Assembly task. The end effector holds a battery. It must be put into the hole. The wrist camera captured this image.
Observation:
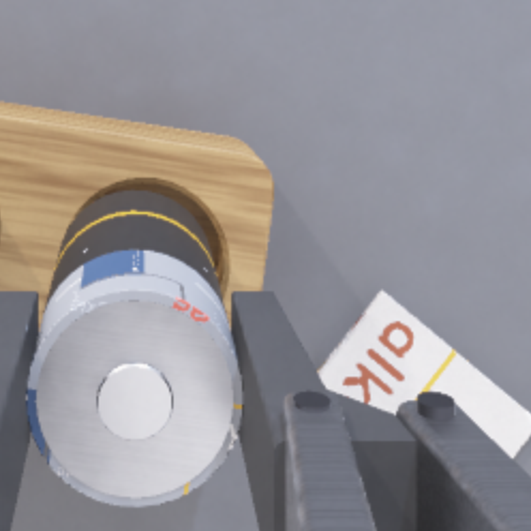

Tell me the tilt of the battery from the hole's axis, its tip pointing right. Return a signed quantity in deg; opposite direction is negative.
-2
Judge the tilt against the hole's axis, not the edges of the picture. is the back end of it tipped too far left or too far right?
right
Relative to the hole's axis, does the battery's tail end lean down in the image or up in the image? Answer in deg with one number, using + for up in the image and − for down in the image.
-6
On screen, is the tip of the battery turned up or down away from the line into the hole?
up
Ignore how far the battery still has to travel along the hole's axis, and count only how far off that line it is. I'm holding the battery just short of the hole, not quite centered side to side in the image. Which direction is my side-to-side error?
Leftward.
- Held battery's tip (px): x=134, y=266
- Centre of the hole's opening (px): x=144, y=264
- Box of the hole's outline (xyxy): [65, 183, 224, 346]
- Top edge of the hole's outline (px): x=144, y=183
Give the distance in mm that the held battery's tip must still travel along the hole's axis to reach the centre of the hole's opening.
Unclear when looking along the axis: probably 0 to 22 mm. A look from the side would settle it.
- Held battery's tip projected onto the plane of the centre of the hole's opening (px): x=135, y=264
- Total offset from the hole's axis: 2.0 mm
